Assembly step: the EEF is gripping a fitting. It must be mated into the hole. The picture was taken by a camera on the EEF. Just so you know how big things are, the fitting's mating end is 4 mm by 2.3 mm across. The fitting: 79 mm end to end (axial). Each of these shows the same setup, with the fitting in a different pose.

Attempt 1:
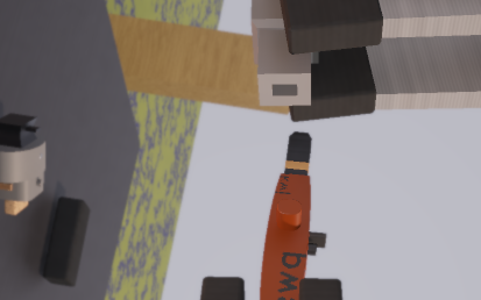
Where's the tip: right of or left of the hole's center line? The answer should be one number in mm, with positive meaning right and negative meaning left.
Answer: 3.0
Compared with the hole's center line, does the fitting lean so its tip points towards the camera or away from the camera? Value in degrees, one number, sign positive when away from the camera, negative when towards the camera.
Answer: -4
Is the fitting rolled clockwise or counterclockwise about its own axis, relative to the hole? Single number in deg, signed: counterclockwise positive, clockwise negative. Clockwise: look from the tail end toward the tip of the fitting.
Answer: -2
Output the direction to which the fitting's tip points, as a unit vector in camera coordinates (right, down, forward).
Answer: [0.11, -0.90, 0.42]

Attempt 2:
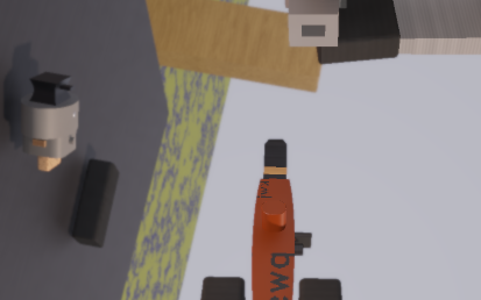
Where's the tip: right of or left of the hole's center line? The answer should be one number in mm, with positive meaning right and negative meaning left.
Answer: -5.7
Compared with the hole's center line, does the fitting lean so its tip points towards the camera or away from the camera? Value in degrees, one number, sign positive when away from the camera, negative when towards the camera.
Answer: 1
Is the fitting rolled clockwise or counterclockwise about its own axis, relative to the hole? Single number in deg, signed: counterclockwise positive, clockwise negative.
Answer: -3
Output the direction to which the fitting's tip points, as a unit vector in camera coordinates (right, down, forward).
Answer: [0.01, -0.88, 0.47]

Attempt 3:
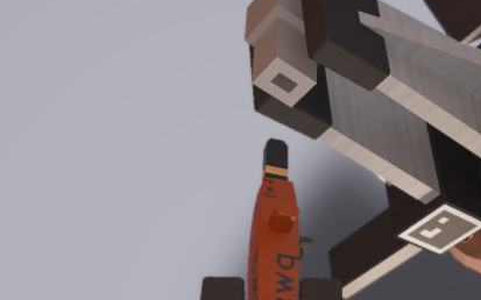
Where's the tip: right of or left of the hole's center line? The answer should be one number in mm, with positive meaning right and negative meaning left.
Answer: -1.1
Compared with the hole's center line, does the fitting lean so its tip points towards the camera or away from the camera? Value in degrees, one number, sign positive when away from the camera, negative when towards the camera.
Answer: -4
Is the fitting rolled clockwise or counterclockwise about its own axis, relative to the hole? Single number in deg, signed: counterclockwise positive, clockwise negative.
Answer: 21
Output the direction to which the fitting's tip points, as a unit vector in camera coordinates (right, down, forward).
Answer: [0.01, -0.88, 0.47]

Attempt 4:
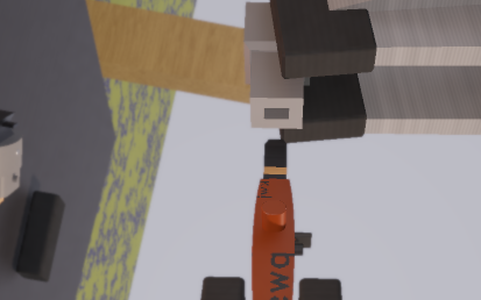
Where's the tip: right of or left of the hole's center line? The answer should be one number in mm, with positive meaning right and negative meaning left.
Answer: 0.0
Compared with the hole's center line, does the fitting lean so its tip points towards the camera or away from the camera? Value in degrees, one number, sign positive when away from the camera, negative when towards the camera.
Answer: 0
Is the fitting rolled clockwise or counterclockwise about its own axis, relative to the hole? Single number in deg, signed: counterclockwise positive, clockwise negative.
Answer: 0
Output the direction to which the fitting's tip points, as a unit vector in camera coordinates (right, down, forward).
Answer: [0.01, -0.88, 0.47]

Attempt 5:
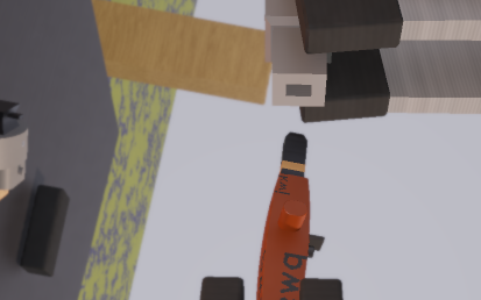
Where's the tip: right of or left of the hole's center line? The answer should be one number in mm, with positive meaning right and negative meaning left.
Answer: -0.4
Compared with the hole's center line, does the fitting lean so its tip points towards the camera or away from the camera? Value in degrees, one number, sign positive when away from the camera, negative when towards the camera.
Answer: -3
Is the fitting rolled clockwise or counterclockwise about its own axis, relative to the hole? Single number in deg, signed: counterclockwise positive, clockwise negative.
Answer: -11
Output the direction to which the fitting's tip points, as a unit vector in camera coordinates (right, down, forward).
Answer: [0.09, -0.90, 0.43]

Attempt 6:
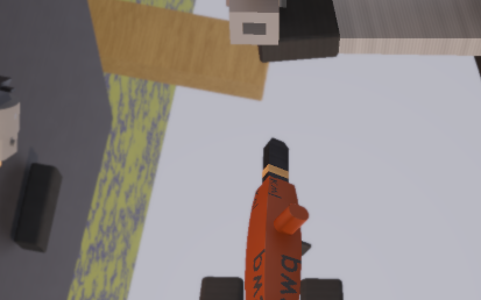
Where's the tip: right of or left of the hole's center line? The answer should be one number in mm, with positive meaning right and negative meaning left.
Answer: 4.8
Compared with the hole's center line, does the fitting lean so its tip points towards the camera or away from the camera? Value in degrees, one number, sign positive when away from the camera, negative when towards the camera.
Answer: 0
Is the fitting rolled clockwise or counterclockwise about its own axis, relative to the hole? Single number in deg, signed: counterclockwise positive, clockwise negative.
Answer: -29
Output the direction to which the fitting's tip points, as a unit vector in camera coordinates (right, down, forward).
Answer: [0.02, -0.88, 0.47]

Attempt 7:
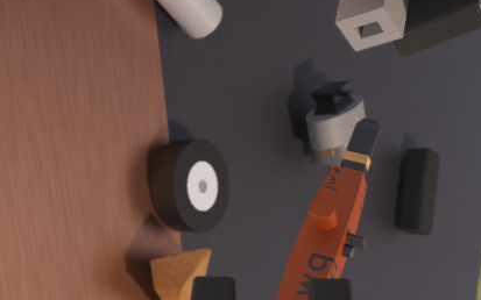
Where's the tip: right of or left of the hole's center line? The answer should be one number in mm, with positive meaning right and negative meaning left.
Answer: 3.0
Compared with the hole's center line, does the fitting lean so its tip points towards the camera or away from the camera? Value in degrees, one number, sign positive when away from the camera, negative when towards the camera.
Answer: -8
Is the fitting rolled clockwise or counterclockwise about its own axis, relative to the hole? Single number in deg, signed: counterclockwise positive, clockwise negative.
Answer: -23
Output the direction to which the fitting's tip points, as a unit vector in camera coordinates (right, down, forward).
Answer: [0.36, -0.91, 0.22]

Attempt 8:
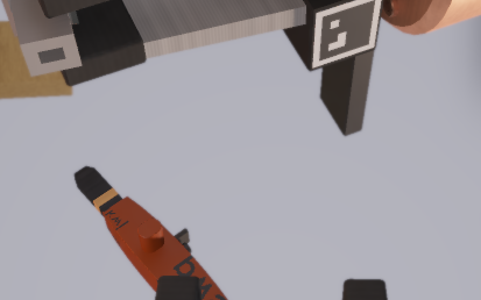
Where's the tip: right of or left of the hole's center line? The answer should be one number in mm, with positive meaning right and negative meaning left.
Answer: 0.0
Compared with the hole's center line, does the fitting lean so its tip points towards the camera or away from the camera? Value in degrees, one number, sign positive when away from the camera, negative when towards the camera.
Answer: -2
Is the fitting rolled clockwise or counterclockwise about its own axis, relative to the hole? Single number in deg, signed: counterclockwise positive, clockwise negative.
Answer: 0
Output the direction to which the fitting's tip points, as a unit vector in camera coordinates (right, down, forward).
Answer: [-0.65, -0.70, 0.28]
